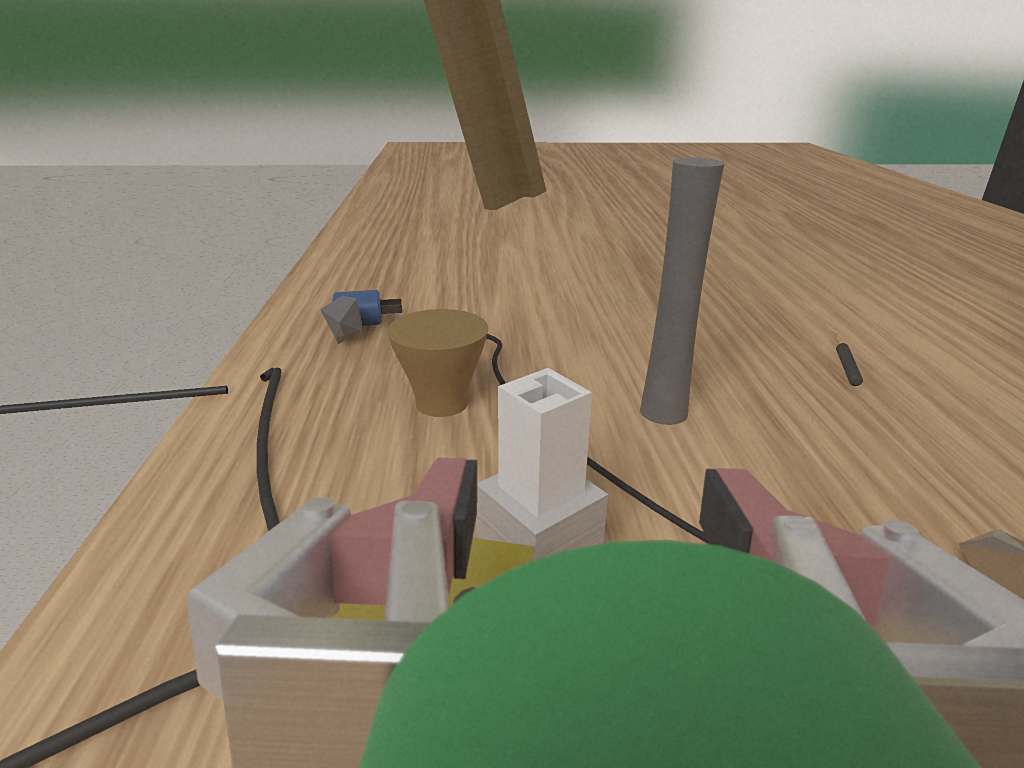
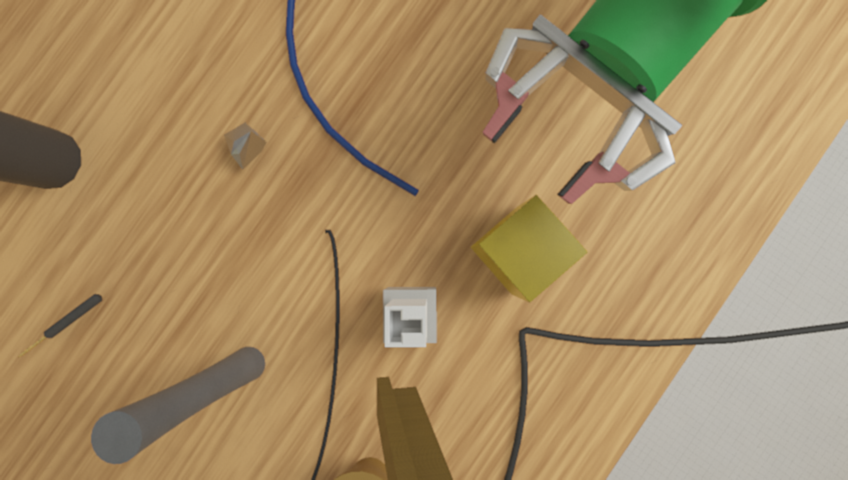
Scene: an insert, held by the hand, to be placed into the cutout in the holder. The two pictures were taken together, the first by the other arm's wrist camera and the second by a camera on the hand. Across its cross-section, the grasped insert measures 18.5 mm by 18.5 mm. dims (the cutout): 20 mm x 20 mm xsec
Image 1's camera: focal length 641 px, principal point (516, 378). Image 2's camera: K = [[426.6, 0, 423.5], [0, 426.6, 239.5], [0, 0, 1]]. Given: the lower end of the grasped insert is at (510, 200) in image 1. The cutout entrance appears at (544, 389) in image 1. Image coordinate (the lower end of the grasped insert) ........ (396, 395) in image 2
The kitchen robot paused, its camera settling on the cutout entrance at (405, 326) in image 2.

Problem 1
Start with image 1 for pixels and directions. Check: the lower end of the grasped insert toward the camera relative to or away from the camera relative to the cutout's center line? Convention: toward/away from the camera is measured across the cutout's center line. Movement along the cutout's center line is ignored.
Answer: Away
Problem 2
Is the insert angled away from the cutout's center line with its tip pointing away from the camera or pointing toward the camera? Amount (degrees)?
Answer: Away, 1 degree
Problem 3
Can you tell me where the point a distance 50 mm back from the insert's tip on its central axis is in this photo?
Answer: (468, 45)
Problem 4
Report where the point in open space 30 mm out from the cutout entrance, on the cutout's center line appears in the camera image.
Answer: (547, 316)
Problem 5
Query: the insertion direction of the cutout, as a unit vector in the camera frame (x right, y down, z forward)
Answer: [-0.01, 0.88, 0.48]
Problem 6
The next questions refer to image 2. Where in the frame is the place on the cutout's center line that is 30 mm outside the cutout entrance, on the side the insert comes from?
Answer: (401, 335)
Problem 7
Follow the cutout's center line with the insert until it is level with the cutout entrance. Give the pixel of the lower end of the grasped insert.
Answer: (406, 360)
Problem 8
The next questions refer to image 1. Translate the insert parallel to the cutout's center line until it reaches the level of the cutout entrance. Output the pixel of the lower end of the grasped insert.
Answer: (509, 369)
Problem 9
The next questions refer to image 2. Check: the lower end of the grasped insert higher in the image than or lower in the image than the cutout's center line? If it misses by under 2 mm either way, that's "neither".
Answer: Lower
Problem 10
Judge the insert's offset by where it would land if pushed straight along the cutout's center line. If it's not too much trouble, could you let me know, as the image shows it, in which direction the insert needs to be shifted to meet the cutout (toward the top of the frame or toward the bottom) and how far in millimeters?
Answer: Toward the top of the frame, 21 mm
